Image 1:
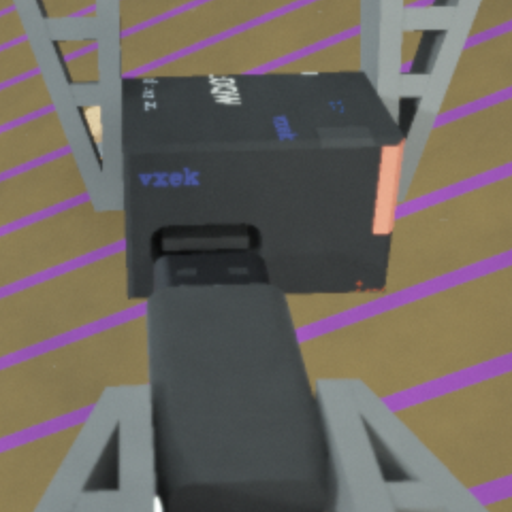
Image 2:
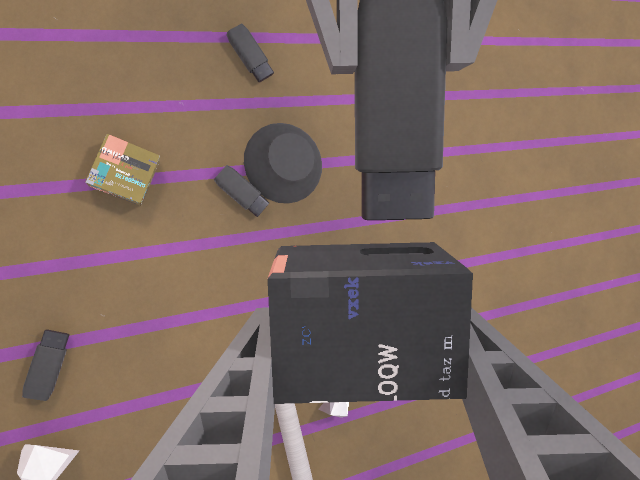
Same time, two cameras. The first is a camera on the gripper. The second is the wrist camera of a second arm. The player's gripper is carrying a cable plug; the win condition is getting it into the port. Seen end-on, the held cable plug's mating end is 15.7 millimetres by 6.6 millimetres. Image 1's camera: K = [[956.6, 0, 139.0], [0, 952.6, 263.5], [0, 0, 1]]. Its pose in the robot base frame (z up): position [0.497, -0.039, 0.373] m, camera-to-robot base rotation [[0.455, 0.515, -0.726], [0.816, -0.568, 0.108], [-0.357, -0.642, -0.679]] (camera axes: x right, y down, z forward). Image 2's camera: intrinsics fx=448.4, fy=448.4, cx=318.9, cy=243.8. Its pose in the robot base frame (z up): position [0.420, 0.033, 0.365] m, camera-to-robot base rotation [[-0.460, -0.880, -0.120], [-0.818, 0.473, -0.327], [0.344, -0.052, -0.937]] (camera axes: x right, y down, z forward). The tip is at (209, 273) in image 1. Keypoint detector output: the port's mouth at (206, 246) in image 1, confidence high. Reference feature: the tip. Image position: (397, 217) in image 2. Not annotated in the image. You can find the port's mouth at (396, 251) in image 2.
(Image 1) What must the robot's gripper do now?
It's lined up and straight, so push it straight in.
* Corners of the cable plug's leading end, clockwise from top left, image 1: (152, 254), (266, 251), (264, 291), (153, 294)
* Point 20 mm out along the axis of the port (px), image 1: (217, 324)
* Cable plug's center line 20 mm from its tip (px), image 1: (222, 358)
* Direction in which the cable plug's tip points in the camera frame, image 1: [-0.02, -0.52, 0.86]
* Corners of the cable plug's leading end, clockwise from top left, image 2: (360, 216), (428, 214), (436, 219), (363, 221)
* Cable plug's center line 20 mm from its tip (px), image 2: (398, 124)
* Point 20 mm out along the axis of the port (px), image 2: (397, 161)
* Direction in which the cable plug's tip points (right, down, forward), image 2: [0.03, 0.98, 0.21]
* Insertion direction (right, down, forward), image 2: [0.02, 0.98, 0.21]
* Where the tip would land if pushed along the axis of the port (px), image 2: (396, 251)
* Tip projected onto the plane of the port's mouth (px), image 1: (205, 245)
